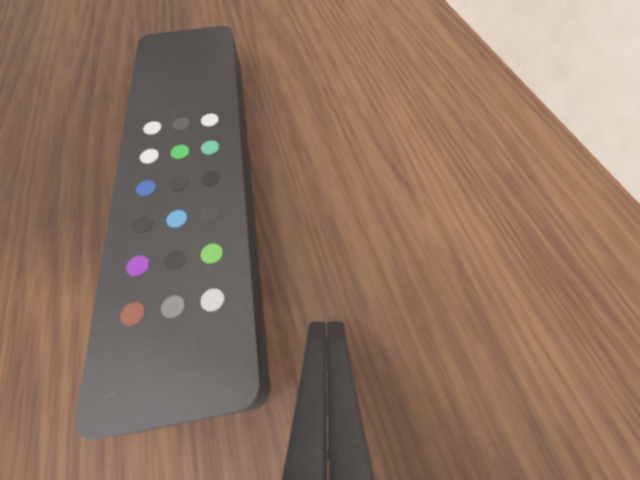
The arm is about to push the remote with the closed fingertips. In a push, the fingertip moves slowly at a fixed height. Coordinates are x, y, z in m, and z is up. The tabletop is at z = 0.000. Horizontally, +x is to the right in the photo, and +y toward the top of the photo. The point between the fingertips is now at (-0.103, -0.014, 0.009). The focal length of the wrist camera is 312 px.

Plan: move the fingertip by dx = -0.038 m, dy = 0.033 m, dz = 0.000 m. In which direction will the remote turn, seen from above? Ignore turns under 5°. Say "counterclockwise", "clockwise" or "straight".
clockwise

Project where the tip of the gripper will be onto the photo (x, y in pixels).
(225, 241)

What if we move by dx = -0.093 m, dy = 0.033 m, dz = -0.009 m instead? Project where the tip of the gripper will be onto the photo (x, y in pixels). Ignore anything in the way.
(94, 252)

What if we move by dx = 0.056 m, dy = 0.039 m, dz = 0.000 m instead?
(473, 224)

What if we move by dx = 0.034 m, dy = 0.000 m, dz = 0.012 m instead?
(444, 319)
